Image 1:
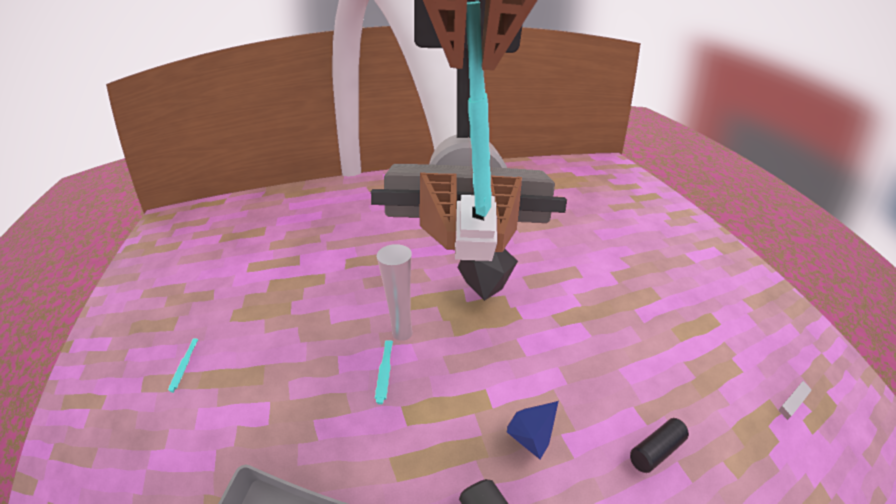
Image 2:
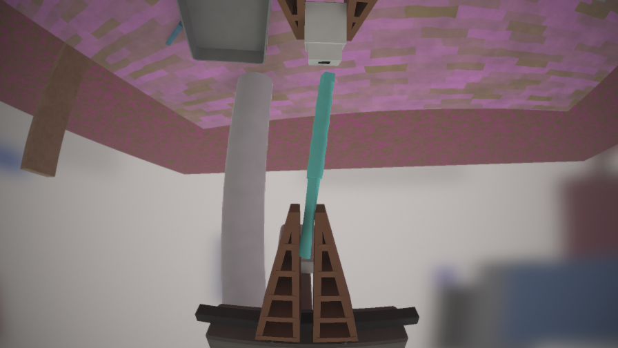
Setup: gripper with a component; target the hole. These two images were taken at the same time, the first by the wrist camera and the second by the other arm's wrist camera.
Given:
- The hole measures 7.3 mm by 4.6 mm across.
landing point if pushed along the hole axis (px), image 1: [482, 217]
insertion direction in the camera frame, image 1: [-0.03, 0.45, 0.89]
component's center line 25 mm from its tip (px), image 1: [480, 151]
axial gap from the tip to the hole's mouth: 4.8 mm
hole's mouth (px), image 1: [478, 212]
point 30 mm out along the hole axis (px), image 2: [322, 133]
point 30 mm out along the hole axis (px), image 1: [485, 163]
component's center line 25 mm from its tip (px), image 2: [320, 130]
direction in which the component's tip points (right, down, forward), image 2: [0.13, -0.98, 0.13]
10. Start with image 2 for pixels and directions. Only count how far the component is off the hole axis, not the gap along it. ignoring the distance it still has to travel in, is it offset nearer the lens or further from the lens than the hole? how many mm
further from the lens, 2.5 mm
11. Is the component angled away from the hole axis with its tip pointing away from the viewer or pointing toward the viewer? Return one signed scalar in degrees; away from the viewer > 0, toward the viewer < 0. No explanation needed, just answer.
23
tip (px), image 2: [327, 74]
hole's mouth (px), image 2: [324, 62]
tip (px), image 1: [483, 211]
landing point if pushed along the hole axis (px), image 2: [327, 63]
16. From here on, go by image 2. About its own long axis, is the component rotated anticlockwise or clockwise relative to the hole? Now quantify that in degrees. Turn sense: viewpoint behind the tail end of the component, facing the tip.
clockwise, 21°
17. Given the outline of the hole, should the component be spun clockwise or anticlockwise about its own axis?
anticlockwise
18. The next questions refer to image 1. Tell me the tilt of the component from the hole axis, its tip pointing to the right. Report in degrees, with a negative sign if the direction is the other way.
10
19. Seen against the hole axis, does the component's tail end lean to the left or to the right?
left
